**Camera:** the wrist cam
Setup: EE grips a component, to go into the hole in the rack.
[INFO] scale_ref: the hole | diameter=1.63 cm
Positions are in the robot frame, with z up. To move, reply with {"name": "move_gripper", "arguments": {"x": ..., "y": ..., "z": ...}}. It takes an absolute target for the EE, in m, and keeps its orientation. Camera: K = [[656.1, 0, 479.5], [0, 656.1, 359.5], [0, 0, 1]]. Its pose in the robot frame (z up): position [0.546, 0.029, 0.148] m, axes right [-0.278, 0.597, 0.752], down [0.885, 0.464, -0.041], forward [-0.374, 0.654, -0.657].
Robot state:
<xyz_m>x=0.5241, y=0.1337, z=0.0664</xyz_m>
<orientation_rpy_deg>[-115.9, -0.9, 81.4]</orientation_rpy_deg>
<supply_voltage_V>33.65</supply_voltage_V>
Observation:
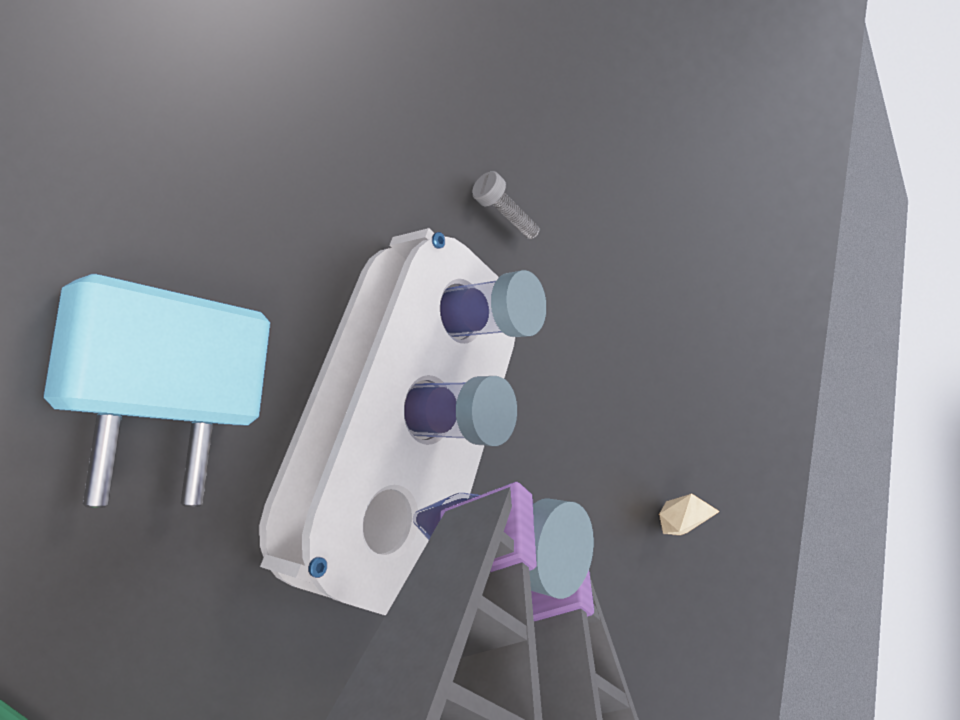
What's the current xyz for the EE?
x=0.5241, y=0.1337, z=0.0664
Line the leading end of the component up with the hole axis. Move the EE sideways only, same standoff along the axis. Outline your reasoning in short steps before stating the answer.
Now at x=0.5241, y=0.1337, z=0.0664
Move by x=0.0007, y=0.0079, z=0.0000
x: 0.5241 + 0.0007 = 0.5248
y: 0.1337 + 0.0079 = 0.1416
z: 0.0664 + 0.0000 = 0.0664
=> {"name": "move_gripper", "arguments": {"x": 0.5248, "y": 0.1416, "z": 0.0664}}
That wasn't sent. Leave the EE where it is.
{"name": "move_gripper", "arguments": {"x": 0.5241, "y": 0.1337, "z": 0.0664}}
